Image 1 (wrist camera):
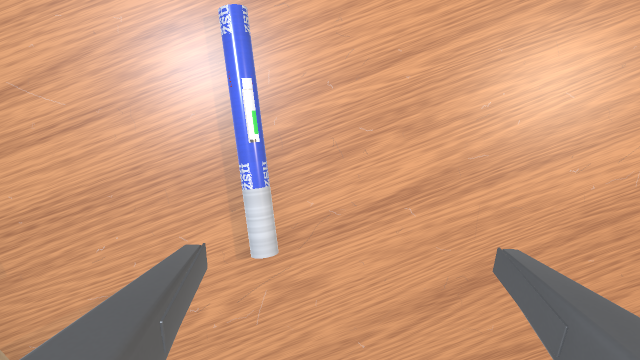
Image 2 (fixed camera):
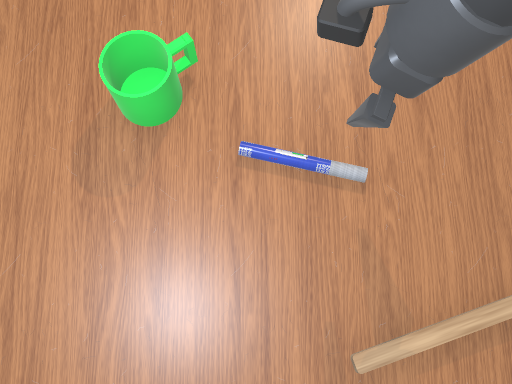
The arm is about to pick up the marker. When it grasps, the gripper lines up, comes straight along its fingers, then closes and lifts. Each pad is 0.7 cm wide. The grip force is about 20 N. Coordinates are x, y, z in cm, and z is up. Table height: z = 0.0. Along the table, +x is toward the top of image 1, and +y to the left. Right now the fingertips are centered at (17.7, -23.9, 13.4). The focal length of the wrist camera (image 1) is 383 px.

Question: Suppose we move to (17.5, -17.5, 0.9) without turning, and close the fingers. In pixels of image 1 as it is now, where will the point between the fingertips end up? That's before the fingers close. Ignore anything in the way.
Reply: (220, 198)

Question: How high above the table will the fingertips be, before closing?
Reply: 0.9 cm

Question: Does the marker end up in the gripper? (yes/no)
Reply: yes

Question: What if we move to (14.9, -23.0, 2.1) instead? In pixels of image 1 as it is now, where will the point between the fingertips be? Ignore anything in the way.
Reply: (316, 247)

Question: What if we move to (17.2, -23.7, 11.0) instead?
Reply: (339, 252)

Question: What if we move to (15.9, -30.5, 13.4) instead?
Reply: (603, 323)
